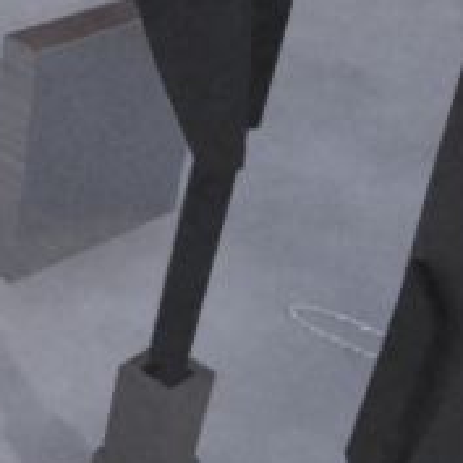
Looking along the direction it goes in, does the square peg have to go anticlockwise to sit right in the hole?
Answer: No

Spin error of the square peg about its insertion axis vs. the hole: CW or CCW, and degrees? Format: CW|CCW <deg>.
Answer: CCW 34.2
